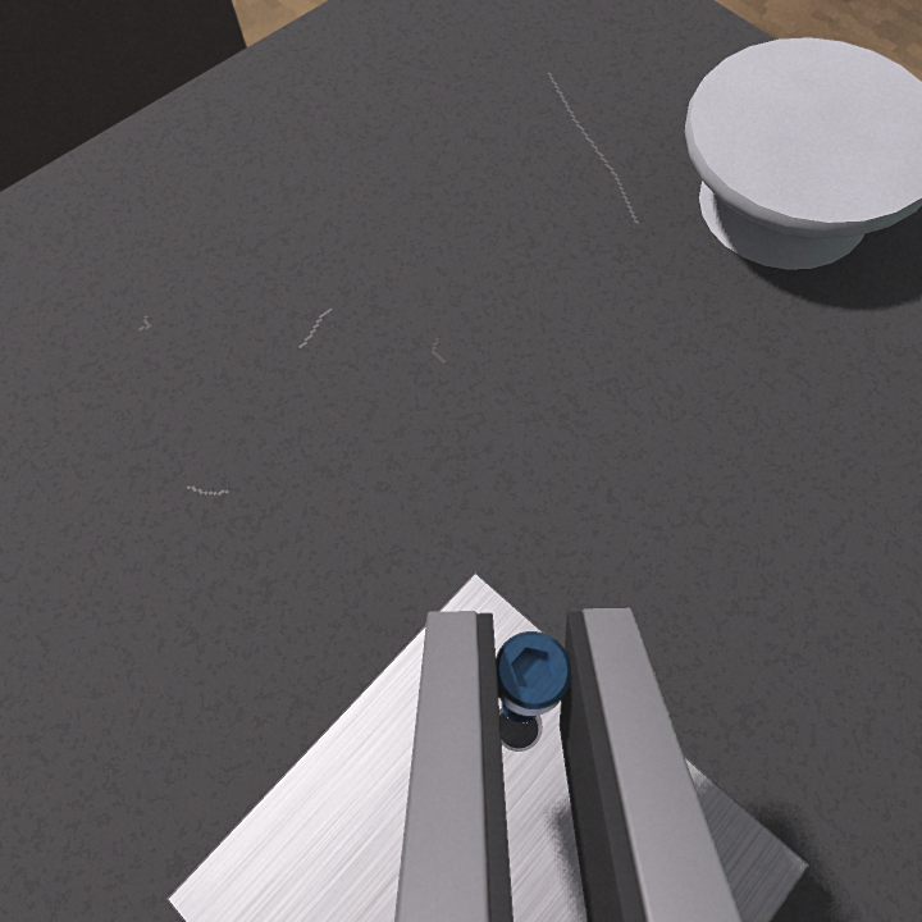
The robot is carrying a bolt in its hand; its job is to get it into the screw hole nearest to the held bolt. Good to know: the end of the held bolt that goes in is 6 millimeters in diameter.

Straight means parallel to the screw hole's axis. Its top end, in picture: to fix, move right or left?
left
